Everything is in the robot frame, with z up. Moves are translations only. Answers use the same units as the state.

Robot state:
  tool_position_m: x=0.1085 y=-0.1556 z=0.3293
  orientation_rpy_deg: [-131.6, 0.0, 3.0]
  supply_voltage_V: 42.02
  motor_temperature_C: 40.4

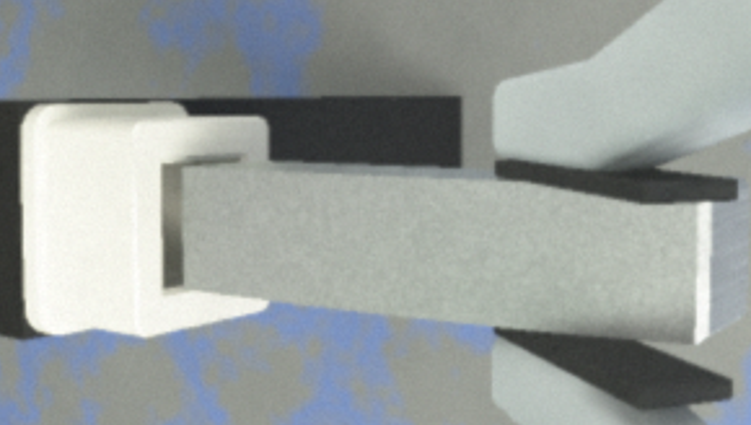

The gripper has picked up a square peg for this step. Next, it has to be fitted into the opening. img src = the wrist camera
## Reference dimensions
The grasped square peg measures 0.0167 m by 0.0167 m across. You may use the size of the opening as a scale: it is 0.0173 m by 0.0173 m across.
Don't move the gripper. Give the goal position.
x=0.1085 y=-0.1556 z=0.3293
